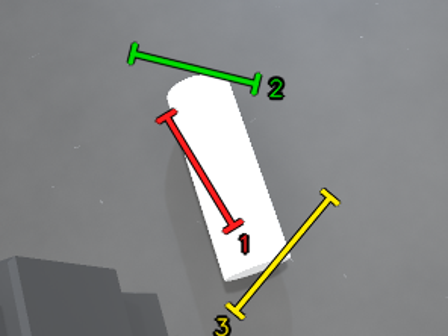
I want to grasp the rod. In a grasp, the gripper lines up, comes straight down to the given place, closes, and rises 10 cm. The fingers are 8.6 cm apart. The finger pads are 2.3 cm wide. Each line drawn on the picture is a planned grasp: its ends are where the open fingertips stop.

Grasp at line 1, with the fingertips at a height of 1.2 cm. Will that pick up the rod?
No.
